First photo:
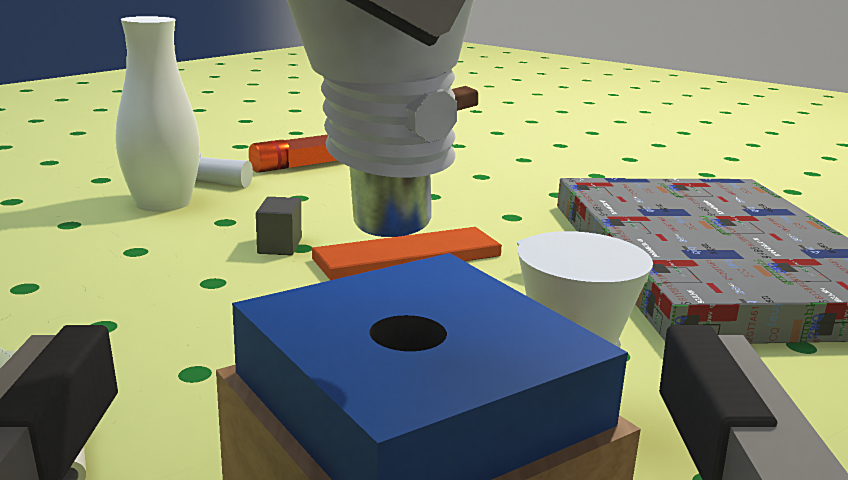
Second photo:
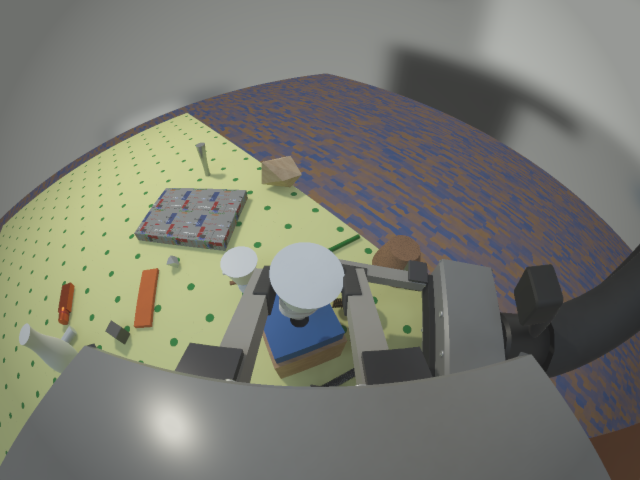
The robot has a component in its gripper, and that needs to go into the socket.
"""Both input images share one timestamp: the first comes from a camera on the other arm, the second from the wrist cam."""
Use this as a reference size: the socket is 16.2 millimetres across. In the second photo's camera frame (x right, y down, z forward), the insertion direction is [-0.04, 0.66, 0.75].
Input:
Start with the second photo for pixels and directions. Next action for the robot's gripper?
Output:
Swing the component's top 6° to the left and 6° away from the viewer, pivoting on its bottom. Move the component 3.8 mm away from the viewer. Then slide it straight in.
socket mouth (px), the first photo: (408,332)
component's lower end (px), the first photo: (392,219)
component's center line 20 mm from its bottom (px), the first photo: (388,123)
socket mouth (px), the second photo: (299,318)
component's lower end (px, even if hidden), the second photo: (298,310)
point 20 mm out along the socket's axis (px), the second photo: (298,308)
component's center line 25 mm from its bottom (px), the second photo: (301,297)
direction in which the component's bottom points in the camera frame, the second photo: [-0.16, 0.58, 0.80]
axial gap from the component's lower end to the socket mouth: 25.1 mm
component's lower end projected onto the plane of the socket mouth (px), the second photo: (299,323)
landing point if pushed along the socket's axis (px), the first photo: (389,333)
